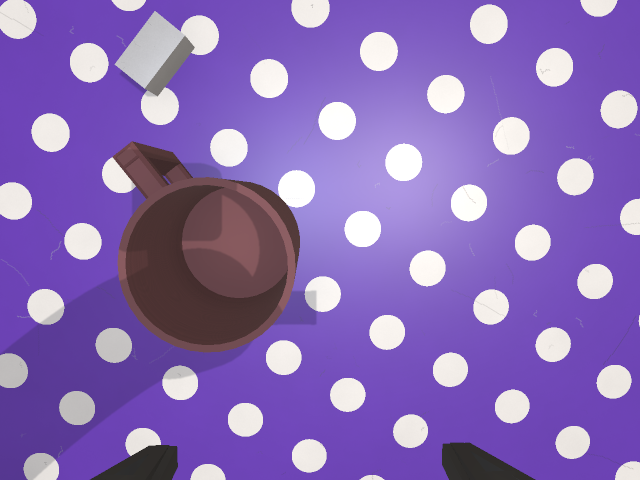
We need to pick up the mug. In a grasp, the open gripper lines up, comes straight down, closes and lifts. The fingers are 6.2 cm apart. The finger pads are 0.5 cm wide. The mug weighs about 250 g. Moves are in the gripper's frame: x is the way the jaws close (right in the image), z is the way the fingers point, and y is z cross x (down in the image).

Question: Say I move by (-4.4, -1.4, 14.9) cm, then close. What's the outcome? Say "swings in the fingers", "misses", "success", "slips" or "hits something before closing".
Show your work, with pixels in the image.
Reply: Open fingertips: (167, 281) and (285, 281)
Their height above the table: 6.9 cm
Way in: a finger hits the mug at (282, 292).
Answer: hits something before closing

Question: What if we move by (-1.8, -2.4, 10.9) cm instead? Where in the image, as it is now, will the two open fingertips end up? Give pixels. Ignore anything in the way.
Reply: (199, 275) and (338, 275)

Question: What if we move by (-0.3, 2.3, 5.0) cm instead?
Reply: (211, 442) and (393, 440)

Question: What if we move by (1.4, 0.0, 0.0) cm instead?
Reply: (239, 455) and (501, 452)
